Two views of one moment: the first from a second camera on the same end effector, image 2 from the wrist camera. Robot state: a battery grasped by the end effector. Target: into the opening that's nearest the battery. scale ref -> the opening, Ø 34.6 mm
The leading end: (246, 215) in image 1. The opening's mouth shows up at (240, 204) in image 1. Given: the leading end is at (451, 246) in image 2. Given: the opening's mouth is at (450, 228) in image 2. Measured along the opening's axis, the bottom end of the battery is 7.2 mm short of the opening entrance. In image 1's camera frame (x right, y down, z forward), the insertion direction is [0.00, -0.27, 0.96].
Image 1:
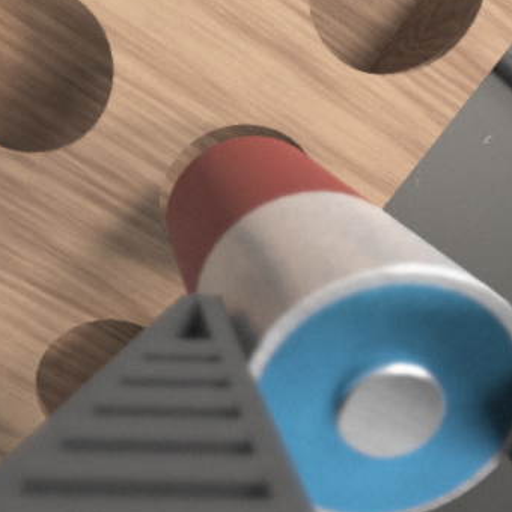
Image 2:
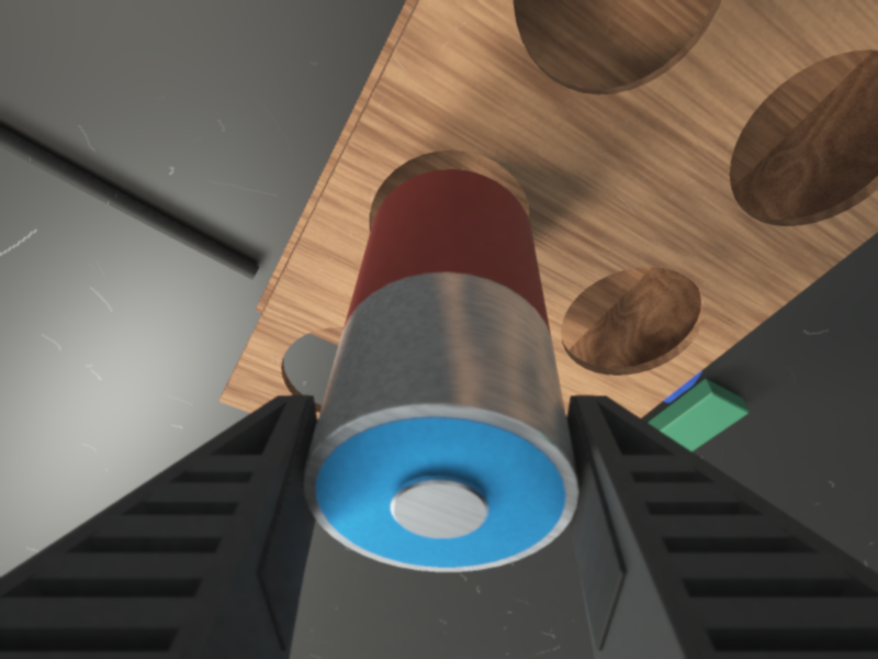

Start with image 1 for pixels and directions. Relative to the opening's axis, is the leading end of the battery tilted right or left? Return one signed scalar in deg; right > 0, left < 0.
-2

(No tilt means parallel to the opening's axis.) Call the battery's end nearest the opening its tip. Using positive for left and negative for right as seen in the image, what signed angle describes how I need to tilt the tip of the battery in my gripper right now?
-2°

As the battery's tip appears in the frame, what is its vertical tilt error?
Tip tilted up

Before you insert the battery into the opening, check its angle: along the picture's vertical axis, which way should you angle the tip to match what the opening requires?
Down

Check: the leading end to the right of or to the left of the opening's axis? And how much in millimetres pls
0 mm
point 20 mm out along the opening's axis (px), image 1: (263, 235)
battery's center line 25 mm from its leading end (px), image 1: (284, 267)
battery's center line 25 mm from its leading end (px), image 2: (447, 320)
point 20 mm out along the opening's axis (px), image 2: (451, 283)
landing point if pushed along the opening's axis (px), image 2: (450, 228)
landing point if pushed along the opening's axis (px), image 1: (239, 204)

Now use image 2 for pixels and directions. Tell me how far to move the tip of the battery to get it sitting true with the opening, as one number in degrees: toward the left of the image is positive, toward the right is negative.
2°

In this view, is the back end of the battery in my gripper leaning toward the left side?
Yes

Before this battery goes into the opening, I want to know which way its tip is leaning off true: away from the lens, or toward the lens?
Away from the lens

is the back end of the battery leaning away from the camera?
no
